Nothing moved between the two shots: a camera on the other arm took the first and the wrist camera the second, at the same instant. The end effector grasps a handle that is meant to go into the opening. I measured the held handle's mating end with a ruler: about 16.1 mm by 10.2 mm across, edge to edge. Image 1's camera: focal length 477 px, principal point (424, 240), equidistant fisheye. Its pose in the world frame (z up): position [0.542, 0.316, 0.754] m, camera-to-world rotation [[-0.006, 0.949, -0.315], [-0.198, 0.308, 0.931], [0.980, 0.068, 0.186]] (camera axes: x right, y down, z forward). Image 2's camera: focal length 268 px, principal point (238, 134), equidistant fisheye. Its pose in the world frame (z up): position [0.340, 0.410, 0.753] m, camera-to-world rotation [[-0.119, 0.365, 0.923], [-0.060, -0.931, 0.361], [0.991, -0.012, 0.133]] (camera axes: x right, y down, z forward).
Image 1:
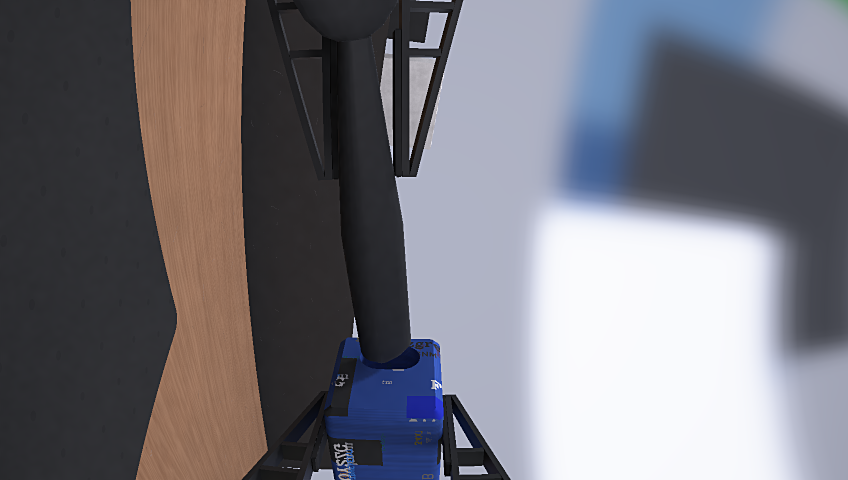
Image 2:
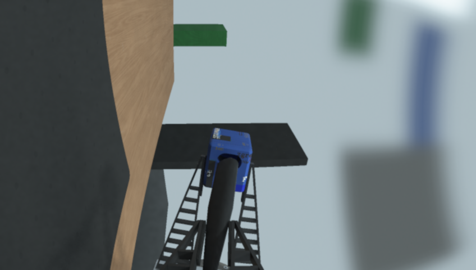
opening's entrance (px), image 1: (390, 356)
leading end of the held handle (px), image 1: (387, 353)
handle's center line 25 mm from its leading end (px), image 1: (379, 293)
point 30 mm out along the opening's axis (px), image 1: (388, 270)
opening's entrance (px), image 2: (229, 161)
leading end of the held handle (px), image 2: (228, 161)
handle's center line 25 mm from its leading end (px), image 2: (224, 184)
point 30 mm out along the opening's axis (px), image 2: (228, 181)
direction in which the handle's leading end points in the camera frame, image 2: [0.07, -0.52, 0.85]
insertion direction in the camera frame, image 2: [-0.01, -0.33, 0.94]
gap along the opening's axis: 1 mm
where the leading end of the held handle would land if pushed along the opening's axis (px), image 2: (228, 161)
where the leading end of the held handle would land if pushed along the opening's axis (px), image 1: (387, 356)
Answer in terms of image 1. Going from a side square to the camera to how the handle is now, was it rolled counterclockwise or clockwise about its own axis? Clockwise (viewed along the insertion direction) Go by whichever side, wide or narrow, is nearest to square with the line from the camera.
counterclockwise
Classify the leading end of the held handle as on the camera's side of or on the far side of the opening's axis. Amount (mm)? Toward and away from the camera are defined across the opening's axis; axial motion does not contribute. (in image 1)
0 mm
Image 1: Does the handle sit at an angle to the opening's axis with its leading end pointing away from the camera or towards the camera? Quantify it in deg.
13° away
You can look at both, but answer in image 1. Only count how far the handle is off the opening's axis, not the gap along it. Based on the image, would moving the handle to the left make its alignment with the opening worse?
Yes
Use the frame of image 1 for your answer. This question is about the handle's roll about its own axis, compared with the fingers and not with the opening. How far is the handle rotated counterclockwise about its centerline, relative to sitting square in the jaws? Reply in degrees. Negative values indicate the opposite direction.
25
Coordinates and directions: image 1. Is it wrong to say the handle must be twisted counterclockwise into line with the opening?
Yes
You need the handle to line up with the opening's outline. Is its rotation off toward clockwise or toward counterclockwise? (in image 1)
It's off toward counterclockwise.
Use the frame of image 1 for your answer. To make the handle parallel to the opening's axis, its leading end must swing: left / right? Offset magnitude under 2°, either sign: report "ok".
left
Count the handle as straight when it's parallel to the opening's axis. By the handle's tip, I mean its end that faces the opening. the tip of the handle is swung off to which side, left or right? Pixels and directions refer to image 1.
right
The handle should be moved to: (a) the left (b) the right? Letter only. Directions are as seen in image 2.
b
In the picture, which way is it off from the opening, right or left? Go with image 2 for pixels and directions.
left
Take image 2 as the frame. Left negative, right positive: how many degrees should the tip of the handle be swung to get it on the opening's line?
-4°
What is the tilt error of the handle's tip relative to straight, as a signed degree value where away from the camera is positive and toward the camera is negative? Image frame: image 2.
-12°
